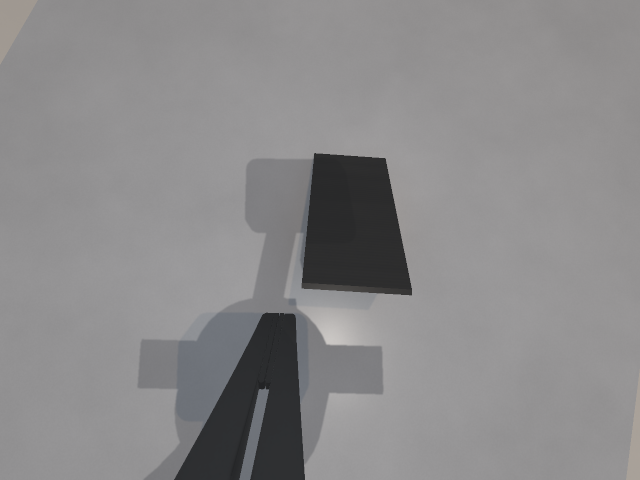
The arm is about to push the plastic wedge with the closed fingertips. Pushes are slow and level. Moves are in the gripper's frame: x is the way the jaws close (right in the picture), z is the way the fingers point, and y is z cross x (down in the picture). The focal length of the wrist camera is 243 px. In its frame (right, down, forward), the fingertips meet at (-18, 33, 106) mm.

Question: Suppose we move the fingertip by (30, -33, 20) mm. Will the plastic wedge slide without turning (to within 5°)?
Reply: Yes

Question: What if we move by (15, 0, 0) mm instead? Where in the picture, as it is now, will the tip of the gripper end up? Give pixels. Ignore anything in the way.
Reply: (314, 317)

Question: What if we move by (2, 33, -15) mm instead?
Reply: (281, 400)
